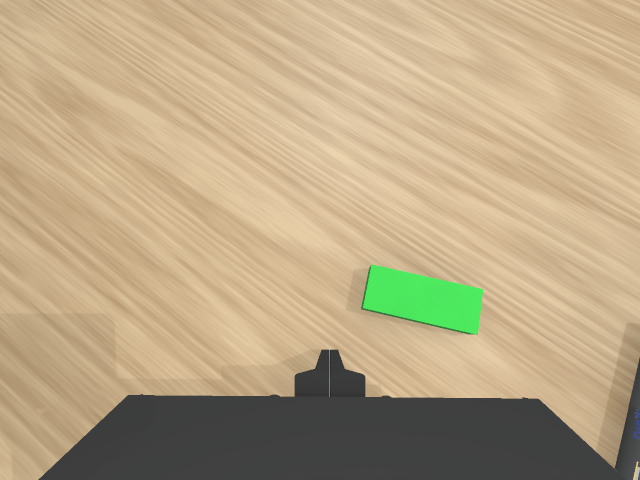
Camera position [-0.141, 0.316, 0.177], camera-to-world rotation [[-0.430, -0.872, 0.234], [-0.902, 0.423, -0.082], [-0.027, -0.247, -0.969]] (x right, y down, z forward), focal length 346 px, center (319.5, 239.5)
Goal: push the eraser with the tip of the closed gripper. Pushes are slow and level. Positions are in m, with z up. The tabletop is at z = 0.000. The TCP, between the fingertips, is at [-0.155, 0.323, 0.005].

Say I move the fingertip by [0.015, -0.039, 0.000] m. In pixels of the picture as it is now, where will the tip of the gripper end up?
[389, 297]

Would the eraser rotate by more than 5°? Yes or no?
Yes

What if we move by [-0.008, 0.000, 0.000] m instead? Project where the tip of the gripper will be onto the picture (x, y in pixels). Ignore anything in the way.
[337, 378]

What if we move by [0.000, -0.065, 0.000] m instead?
[449, 301]

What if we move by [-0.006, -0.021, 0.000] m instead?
[376, 354]
